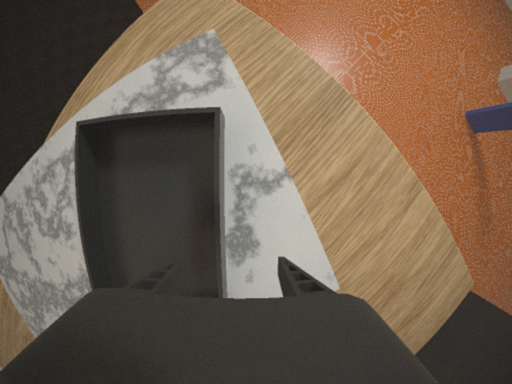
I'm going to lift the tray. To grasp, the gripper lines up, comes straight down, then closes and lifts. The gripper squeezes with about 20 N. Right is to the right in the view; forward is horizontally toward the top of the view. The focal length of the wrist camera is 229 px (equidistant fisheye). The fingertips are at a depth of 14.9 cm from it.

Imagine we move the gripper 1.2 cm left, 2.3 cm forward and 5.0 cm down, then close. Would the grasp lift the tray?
Yes.
